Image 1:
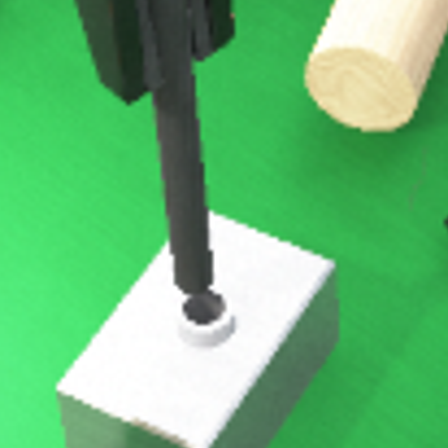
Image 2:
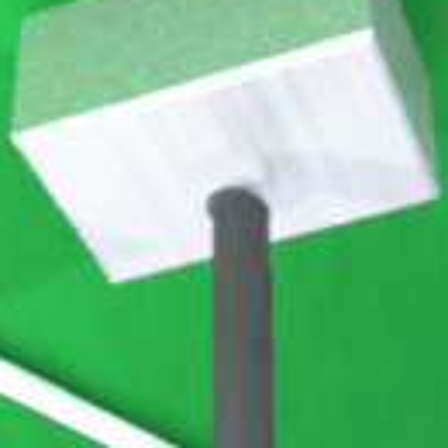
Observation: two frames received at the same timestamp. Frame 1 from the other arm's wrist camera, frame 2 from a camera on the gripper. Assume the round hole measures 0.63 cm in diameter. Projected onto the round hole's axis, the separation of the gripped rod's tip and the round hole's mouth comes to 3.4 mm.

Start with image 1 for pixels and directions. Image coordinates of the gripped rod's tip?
[194, 278]
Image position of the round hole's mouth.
[204, 307]
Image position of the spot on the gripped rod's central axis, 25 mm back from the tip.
[181, 159]
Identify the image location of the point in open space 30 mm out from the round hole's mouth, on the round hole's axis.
[189, 164]
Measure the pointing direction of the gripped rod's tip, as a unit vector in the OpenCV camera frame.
[0.03, 0.72, 0.69]
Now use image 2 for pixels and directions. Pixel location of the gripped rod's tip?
[240, 213]
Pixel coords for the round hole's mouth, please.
[234, 207]
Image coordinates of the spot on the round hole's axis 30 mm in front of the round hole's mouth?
[236, 445]
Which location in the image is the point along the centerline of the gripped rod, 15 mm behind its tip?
[242, 329]
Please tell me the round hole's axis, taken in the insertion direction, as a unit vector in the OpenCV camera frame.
[-0.01, -0.82, 0.57]
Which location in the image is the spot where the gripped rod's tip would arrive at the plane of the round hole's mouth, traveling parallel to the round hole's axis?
[240, 189]
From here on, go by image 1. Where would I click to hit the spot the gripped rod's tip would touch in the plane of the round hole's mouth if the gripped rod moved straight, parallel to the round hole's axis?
[196, 294]
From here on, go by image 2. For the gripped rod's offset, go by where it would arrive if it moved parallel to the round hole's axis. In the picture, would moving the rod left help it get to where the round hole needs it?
Yes
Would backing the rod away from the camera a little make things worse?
No
